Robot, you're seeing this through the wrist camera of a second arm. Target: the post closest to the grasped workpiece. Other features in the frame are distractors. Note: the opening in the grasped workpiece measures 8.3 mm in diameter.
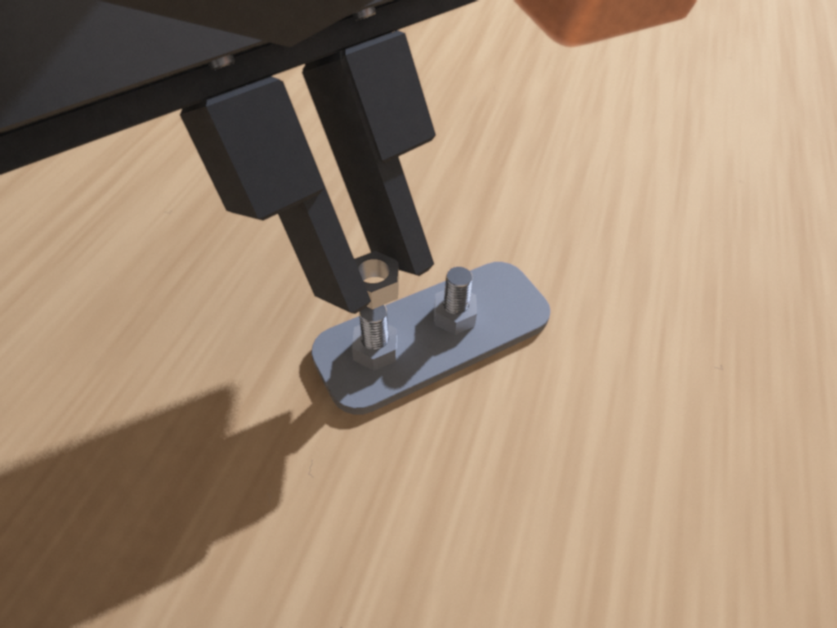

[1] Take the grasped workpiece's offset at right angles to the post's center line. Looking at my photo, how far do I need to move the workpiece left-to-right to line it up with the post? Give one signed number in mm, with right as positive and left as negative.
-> -1 mm

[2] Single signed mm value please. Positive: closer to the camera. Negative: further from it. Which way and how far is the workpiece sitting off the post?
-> -1

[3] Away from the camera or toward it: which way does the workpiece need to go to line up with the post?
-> toward

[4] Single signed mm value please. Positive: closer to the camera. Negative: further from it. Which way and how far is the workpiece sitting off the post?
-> -1
